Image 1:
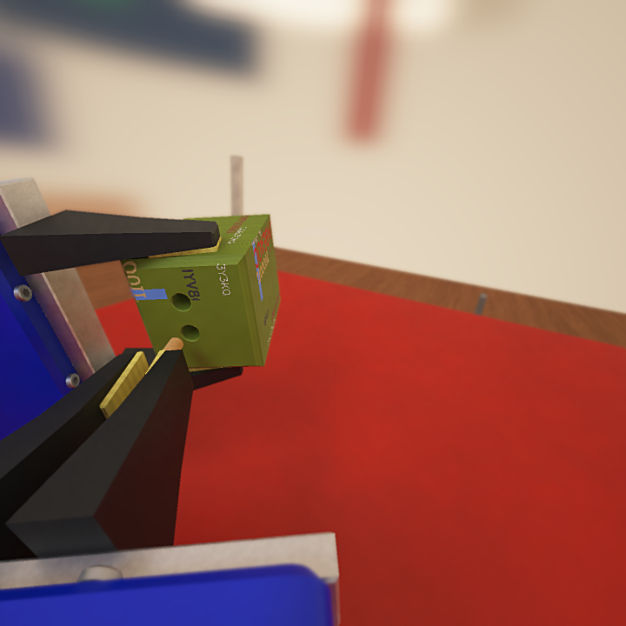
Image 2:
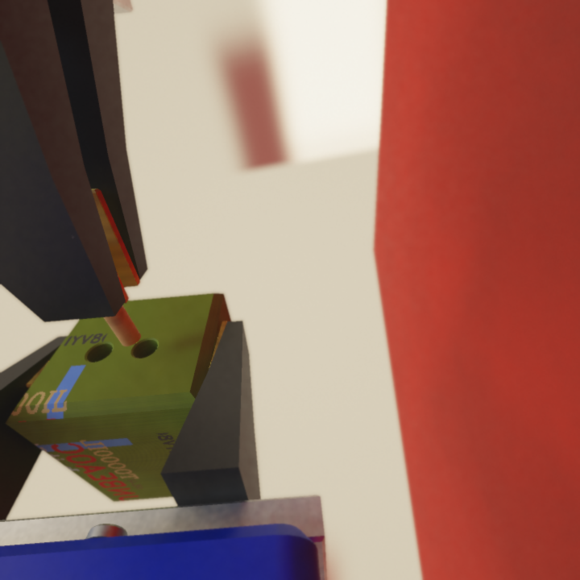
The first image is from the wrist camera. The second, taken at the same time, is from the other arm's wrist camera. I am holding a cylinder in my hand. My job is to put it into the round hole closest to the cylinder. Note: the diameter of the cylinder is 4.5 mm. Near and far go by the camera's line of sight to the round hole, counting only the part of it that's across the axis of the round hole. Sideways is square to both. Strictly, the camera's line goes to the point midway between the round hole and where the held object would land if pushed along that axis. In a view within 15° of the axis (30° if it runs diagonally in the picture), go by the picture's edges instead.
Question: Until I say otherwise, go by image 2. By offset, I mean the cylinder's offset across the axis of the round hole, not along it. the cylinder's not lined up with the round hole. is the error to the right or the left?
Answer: to the left
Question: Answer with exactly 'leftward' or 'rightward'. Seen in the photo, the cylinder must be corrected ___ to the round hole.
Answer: rightward
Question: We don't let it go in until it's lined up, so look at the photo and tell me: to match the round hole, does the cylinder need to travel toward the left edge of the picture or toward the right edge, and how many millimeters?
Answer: Toward the right edge, 2 mm
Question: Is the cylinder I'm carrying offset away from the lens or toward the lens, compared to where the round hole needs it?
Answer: It's offset toward the lens.
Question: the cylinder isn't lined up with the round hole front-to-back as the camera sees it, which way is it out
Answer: forward, toward the camera
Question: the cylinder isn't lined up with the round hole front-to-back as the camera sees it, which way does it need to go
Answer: back, away from the camera
